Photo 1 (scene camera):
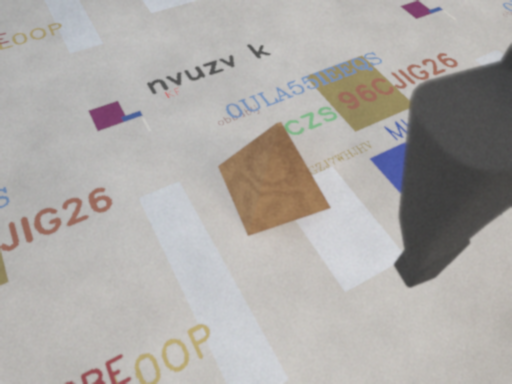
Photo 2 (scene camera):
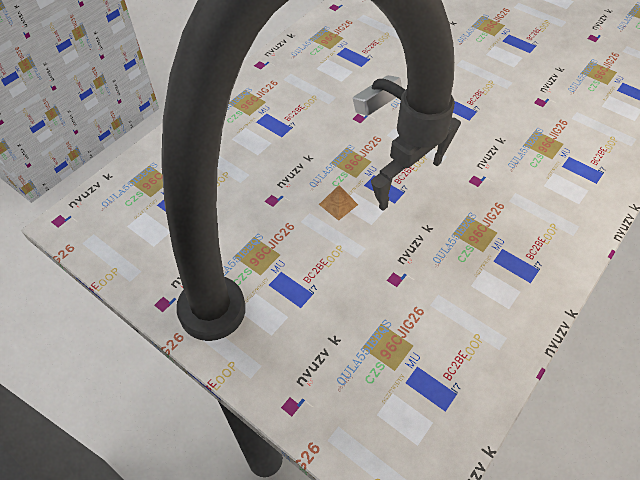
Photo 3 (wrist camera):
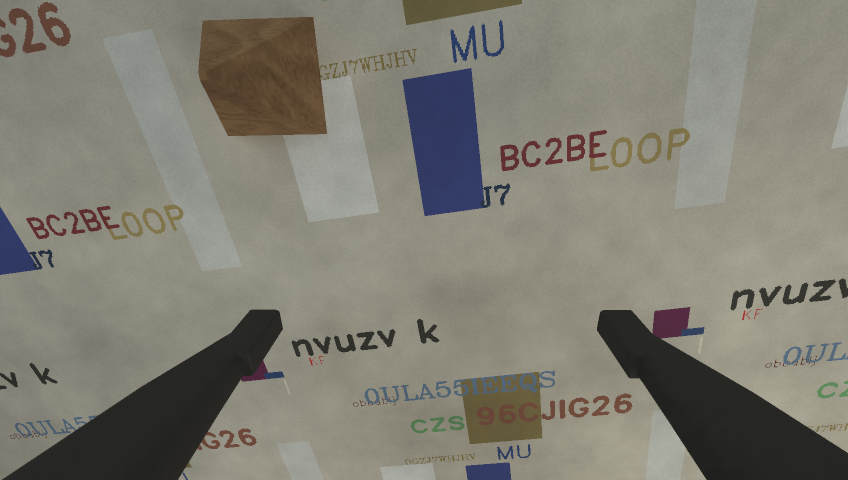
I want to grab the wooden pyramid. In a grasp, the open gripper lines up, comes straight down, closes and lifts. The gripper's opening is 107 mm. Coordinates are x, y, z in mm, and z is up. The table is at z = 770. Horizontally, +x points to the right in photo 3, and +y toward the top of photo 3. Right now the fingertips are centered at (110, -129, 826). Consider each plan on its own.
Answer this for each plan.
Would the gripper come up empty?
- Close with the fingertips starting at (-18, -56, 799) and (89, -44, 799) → No
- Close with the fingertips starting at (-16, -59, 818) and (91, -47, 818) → Yes
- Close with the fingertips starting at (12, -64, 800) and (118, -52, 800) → No
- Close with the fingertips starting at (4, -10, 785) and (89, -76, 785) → Yes
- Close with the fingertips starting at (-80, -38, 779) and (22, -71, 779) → Yes
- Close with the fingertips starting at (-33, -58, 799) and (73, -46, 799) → No
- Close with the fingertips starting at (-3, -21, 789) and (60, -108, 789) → Yes
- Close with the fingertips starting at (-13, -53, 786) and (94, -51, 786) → No
